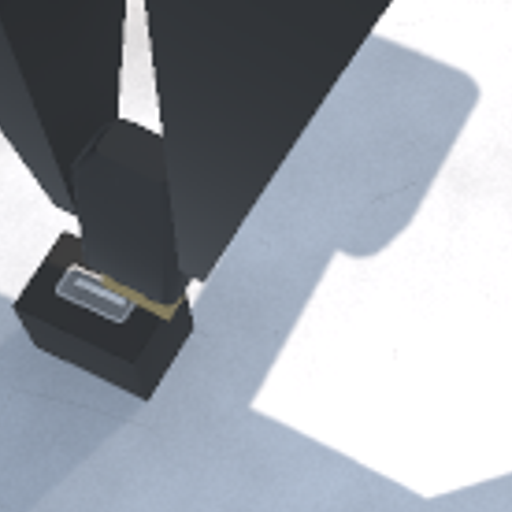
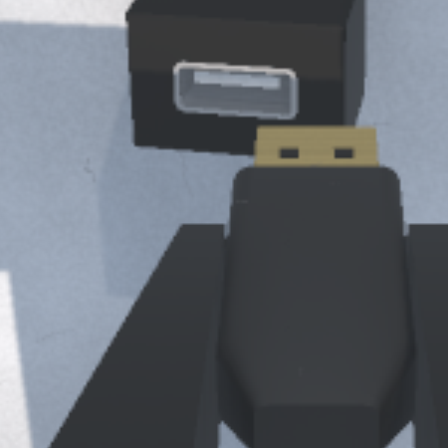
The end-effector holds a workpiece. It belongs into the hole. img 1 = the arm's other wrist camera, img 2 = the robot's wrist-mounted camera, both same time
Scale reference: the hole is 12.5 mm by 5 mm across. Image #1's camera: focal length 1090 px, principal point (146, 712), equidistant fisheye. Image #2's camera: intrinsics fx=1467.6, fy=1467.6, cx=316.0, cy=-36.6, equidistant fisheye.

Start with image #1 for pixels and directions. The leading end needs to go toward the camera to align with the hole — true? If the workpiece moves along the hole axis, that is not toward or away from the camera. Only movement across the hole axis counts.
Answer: no
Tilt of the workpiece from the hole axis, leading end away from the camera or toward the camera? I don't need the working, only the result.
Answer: away
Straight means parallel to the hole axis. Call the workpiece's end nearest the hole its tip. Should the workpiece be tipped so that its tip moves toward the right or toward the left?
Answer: Its tip should move toward the right.
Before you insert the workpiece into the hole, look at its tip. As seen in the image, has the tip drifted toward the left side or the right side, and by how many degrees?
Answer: The left side, 6 degrees
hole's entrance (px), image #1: (96, 293)
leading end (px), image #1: (142, 291)
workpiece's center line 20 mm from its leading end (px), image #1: (141, 238)
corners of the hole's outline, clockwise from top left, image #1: (73, 267), (136, 296), (121, 320), (57, 291)
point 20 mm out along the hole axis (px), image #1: (73, 236)
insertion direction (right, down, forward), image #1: [0.13, 0.08, 0.99]
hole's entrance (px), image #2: (235, 90)
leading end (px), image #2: (316, 145)
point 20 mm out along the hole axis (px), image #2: (193, 181)
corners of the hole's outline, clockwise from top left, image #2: (178, 66), (291, 73), (291, 114), (180, 106)
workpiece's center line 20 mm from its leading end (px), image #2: (316, 252)
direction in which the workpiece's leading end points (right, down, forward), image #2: [0.00, -0.37, 0.93]
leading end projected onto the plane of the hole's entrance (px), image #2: (331, 98)
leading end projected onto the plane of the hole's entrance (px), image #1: (151, 320)
